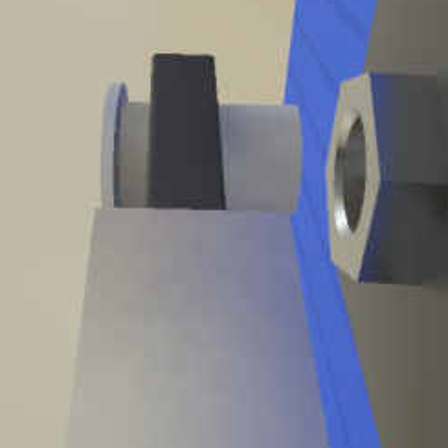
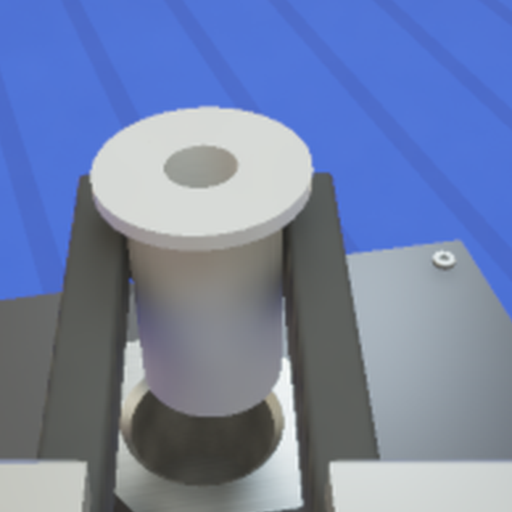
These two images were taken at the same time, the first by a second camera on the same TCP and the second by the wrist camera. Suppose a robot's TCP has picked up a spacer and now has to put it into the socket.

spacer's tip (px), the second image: [212, 363]
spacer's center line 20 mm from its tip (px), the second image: [205, 245]
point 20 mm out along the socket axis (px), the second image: [201, 310]
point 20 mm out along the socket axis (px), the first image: [230, 166]
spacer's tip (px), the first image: [293, 159]
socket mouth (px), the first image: [348, 174]

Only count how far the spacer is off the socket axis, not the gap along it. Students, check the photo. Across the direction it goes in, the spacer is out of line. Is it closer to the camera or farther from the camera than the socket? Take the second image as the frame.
Farther

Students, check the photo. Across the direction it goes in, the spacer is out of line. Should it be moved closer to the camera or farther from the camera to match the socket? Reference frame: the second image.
Closer
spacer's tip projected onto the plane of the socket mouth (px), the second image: [212, 411]
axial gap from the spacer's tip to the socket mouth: 9 mm
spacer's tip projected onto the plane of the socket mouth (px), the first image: [349, 162]
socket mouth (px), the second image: [202, 418]

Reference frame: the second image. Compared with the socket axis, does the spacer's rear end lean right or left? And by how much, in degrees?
2° left

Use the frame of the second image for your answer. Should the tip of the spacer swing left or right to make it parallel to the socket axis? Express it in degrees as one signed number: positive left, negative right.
+2
